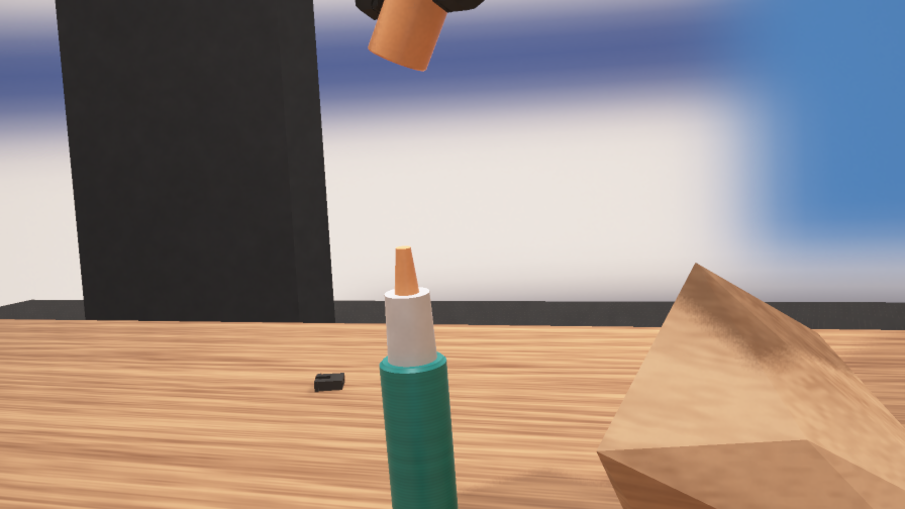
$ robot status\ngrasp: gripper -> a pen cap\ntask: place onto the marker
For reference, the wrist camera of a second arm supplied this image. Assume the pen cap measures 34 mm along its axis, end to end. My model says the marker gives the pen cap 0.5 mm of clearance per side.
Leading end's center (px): (396, 59)
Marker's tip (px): (403, 247)
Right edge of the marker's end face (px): (410, 246)
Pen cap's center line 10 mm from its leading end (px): (414, 10)
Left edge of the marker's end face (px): (395, 248)
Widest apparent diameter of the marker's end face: 15 px
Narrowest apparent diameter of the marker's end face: 3 px
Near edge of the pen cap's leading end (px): (395, 63)
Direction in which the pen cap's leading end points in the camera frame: [-0.36, 0.89, 0.27]
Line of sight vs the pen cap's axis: 83°
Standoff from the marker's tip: 29.8 mm
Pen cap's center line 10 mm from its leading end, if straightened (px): (392, 6)
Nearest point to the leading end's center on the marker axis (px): (387, 64)
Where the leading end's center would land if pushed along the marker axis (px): (409, 210)
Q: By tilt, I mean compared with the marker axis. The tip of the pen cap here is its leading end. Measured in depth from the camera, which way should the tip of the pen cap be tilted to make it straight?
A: Toward the camera
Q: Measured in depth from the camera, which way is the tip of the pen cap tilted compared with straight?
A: Away from the camera
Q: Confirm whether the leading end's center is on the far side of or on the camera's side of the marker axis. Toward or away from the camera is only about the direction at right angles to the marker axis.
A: Far side
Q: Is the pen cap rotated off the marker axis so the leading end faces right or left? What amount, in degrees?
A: Left, 25°
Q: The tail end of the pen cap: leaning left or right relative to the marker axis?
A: Right
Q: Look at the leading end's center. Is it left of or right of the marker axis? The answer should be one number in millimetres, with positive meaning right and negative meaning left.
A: 1.6
